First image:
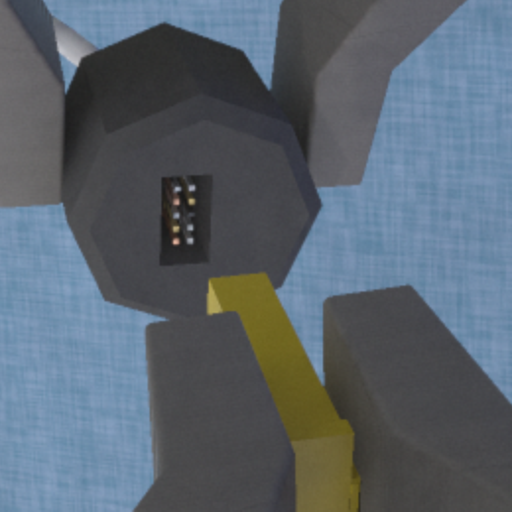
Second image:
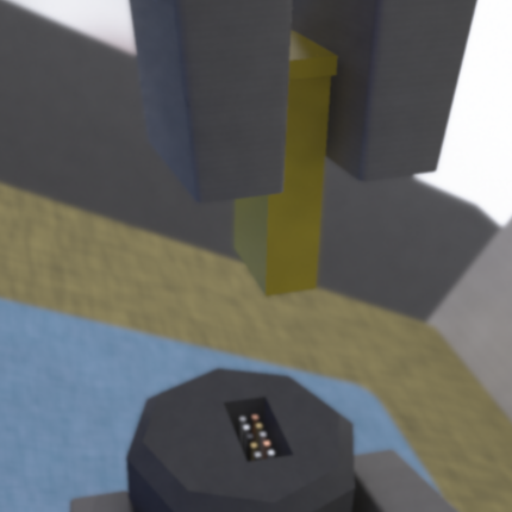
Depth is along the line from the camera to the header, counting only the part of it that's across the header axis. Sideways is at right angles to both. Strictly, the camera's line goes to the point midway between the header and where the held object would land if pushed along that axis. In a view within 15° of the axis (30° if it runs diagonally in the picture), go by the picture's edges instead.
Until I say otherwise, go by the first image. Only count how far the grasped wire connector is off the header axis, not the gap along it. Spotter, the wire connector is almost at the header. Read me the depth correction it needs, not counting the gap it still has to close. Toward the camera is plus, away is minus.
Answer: -2.6 mm
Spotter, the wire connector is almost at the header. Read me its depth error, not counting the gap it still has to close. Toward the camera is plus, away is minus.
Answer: +2.6 mm
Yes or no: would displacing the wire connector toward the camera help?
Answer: No
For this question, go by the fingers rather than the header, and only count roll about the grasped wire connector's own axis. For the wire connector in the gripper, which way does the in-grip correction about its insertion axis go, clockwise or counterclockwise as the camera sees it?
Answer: counterclockwise
